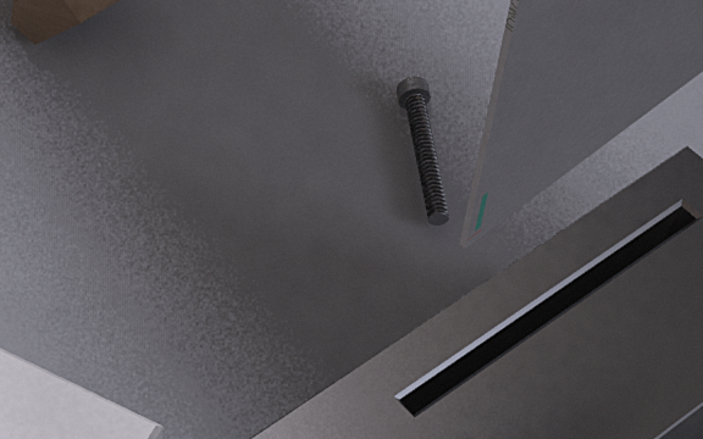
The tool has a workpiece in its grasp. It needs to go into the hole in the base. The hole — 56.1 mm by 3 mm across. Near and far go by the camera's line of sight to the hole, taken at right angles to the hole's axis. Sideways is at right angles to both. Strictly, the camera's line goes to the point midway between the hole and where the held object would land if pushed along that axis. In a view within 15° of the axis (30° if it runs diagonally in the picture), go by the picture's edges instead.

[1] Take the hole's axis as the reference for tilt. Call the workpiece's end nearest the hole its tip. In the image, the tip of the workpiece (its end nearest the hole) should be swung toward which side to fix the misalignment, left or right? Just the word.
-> left
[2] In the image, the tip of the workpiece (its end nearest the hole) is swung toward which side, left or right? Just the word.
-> right
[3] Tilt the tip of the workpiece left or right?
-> Left
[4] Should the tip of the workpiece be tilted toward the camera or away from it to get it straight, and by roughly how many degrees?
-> Toward the camera, 7°
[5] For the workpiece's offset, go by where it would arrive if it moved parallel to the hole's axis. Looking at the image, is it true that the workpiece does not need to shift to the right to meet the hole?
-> No
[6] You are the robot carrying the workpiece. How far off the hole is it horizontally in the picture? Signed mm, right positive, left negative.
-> -1 mm
